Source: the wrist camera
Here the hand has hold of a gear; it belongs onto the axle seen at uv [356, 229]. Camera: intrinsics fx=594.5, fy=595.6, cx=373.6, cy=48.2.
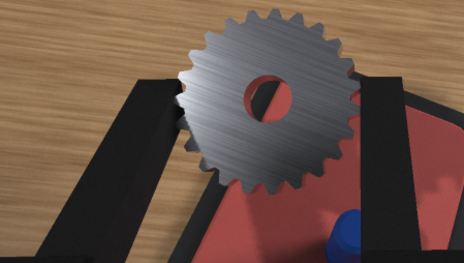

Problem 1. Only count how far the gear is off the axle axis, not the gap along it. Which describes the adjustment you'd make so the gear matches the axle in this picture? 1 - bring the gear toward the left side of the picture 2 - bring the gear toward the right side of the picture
2

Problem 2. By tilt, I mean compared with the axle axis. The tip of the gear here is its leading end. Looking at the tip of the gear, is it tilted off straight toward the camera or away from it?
Away

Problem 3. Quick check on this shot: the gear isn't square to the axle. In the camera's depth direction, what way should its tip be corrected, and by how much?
Toward the camera, 21°

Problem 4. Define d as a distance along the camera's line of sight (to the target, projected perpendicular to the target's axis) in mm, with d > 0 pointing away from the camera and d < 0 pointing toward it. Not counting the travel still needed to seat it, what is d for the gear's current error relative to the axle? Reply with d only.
24.7

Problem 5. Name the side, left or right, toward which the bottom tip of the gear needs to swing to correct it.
left

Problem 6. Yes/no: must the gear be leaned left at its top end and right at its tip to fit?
no

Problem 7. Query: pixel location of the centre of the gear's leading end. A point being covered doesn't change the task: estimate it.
(273, 102)

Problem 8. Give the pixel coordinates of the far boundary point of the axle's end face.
(359, 213)

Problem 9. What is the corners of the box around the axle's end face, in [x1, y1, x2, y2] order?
[340, 213, 373, 246]

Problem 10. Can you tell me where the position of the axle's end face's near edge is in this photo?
(353, 246)

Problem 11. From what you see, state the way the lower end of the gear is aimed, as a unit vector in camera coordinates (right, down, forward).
[-0.02, 0.20, 0.98]

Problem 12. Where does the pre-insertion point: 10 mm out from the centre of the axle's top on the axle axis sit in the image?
(362, 219)

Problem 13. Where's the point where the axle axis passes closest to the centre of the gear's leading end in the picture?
(363, 216)

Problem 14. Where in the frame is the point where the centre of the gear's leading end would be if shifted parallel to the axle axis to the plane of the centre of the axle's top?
(272, 121)
